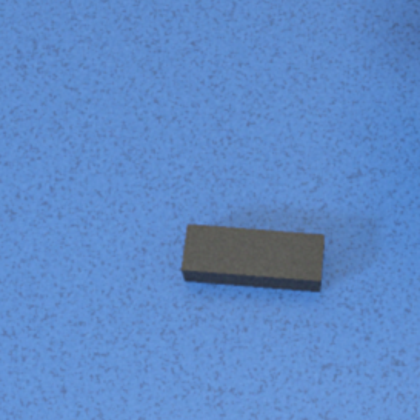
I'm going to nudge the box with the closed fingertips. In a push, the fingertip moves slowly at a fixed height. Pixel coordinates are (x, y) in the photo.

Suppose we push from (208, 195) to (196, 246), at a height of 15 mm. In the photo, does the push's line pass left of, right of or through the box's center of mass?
Left of it

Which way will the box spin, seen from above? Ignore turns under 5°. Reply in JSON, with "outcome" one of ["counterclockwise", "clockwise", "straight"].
{"outcome": "counterclockwise"}
